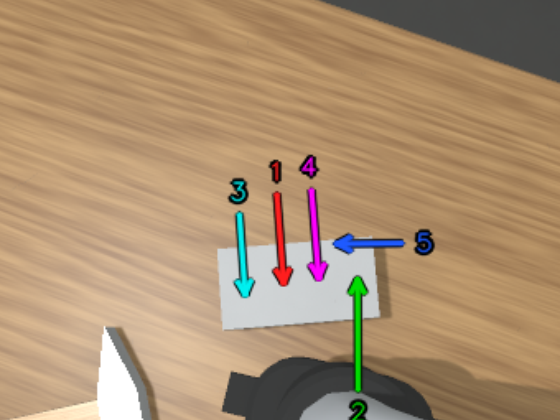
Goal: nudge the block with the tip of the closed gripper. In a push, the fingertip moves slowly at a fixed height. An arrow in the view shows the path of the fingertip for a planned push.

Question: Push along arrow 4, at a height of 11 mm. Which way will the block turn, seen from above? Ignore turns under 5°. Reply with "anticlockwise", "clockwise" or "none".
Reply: clockwise
